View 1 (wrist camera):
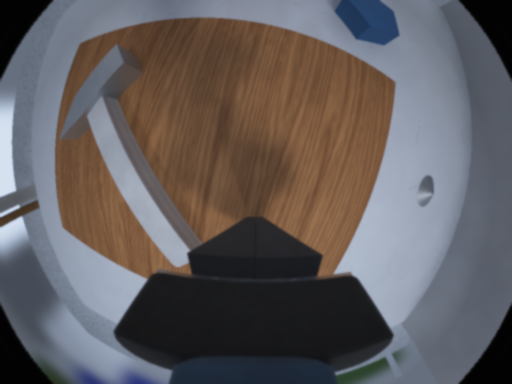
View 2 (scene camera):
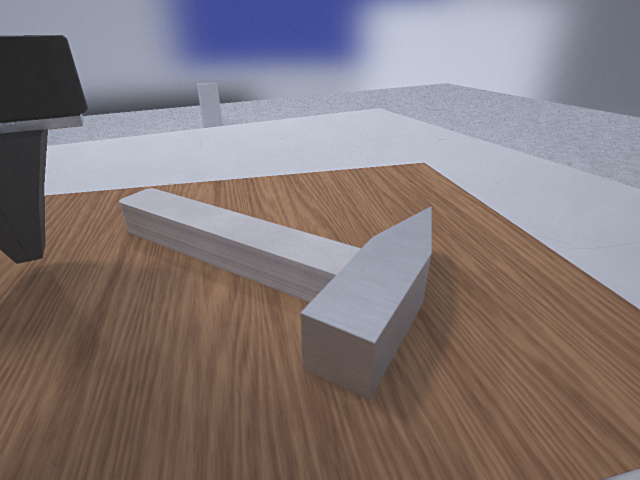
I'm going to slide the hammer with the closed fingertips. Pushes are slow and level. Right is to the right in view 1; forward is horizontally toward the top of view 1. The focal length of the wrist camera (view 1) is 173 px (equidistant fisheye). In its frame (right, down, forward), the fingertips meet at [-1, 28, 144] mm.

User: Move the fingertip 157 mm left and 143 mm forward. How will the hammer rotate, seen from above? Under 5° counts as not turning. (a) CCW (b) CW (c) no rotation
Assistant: a
